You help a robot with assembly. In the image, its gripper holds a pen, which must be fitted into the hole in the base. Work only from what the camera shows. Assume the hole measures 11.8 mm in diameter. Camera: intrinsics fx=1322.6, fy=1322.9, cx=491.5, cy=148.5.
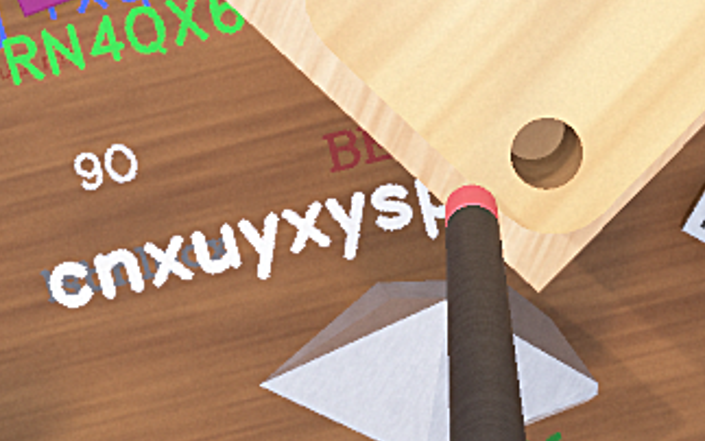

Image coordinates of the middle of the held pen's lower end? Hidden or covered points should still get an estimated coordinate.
[471, 207]
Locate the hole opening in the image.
[546, 153]
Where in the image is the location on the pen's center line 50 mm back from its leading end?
[481, 349]
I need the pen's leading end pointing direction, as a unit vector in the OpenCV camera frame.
[-0.04, -0.32, 0.95]
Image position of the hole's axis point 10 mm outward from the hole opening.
[552, 164]
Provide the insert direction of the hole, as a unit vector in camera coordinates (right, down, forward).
[-0.05, -0.16, 0.99]
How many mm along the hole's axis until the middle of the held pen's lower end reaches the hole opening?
Unclear from nearly end-on: roughly 0 to 5 mm. A look from the side would help.
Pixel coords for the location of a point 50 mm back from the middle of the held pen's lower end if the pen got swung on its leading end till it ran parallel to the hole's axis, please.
[484, 288]
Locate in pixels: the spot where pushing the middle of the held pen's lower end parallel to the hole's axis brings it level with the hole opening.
[470, 206]
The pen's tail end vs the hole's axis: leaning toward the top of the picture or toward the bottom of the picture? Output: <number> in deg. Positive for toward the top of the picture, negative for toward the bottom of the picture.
-9
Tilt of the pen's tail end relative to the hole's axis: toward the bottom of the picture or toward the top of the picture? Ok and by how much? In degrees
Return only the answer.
down, 9°
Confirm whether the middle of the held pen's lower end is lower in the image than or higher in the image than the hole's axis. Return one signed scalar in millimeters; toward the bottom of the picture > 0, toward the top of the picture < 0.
9
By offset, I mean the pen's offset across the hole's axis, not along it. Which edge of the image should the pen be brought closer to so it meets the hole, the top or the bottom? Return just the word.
top
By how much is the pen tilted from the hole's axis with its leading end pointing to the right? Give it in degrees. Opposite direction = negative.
0
